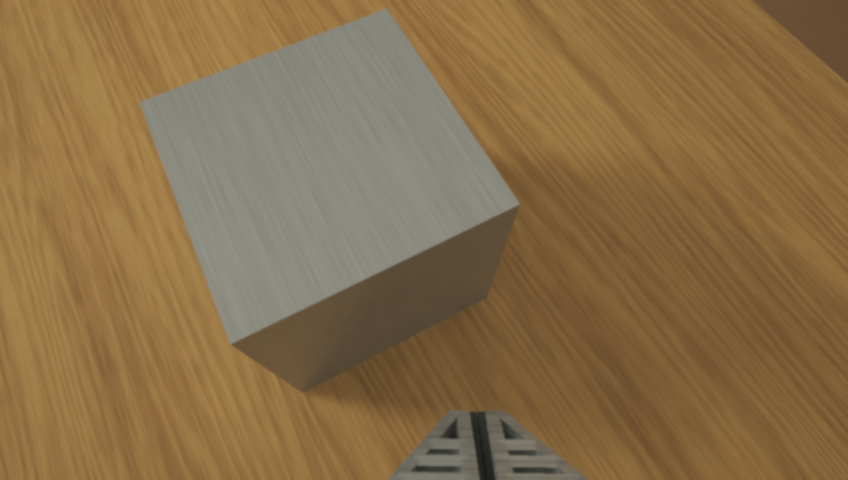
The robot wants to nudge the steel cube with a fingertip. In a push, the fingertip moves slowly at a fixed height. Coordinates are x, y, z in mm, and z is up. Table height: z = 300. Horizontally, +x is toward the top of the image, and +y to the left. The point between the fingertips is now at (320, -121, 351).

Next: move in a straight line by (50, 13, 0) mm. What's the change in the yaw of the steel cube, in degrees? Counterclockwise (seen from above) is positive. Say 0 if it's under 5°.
15

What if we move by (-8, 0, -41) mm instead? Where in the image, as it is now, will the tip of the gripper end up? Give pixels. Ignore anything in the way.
(463, 476)

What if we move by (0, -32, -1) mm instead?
(639, 430)

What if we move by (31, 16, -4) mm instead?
(397, 287)

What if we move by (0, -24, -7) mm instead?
(587, 431)
